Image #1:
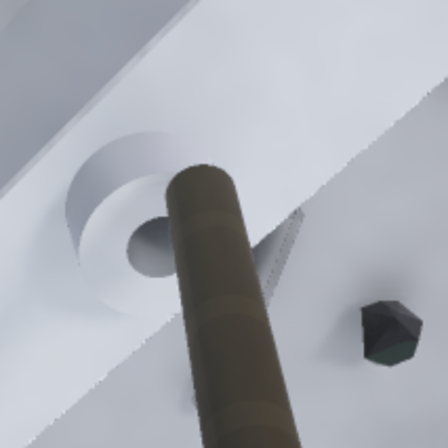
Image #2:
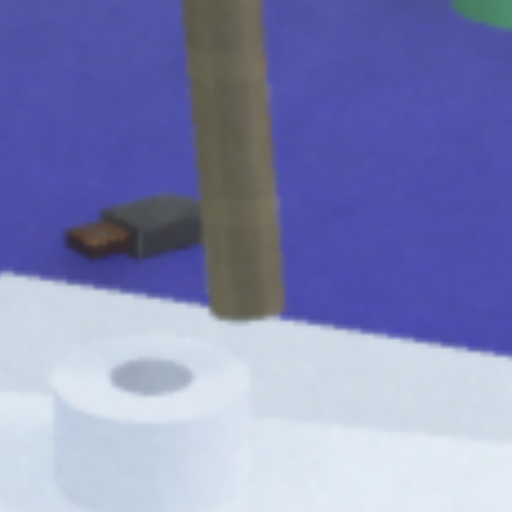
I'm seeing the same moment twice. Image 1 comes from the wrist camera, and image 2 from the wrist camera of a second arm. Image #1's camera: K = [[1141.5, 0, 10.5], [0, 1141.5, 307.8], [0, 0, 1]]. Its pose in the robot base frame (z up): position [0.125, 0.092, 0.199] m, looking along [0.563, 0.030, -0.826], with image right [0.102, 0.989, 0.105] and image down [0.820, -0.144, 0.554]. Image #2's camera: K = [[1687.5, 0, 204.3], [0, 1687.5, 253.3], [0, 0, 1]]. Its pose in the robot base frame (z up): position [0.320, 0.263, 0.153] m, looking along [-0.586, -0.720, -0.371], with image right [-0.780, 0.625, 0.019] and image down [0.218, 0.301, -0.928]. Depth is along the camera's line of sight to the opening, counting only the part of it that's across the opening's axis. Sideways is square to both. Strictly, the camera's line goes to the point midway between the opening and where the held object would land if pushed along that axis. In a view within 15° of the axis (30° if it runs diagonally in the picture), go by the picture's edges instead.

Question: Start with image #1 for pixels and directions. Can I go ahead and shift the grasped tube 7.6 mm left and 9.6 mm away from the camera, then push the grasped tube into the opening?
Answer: Not yet. Tilt the grasped tube's tail end 8° right, pivoting on its leading end. Then make that move, and slide it straight in.
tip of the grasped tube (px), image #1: (200, 195)
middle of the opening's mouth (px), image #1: (161, 247)
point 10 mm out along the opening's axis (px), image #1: (178, 285)
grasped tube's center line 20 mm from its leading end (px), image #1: (218, 283)
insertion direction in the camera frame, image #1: [-0.11, -0.55, 0.83]
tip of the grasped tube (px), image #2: (247, 309)
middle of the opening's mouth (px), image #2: (151, 376)
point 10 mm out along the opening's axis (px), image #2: (151, 299)
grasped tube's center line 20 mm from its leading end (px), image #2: (233, 147)
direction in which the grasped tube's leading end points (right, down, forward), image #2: [0.09, 0.96, 0.28]
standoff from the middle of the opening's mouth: 7.1 mm
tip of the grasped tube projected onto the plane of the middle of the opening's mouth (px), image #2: (246, 363)
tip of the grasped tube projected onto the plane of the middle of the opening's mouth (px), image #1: (187, 170)
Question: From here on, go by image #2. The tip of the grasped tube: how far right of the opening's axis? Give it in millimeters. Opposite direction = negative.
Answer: 11.4
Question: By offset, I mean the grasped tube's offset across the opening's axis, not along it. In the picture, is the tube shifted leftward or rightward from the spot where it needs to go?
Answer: It's shifted rightward.
